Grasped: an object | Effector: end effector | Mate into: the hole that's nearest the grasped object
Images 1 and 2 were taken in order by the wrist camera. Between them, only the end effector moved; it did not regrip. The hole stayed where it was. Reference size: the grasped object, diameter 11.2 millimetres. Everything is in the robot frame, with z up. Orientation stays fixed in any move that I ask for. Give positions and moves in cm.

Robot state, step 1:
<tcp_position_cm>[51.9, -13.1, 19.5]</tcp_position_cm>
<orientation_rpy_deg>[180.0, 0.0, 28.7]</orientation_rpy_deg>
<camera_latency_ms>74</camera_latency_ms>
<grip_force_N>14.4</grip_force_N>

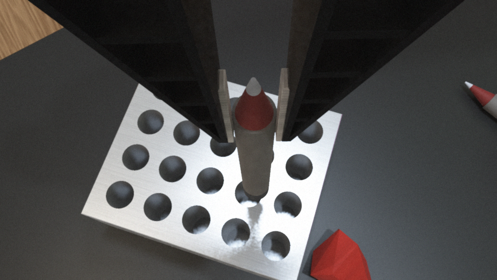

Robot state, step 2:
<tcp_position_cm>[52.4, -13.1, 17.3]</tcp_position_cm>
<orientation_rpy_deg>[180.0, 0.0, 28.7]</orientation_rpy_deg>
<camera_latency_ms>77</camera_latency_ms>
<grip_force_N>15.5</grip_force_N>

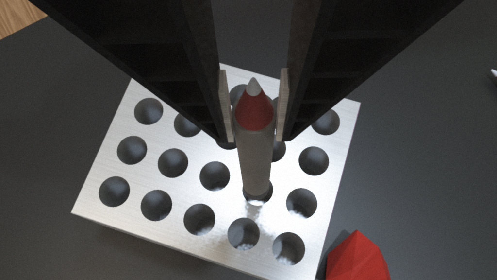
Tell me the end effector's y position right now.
-13.1
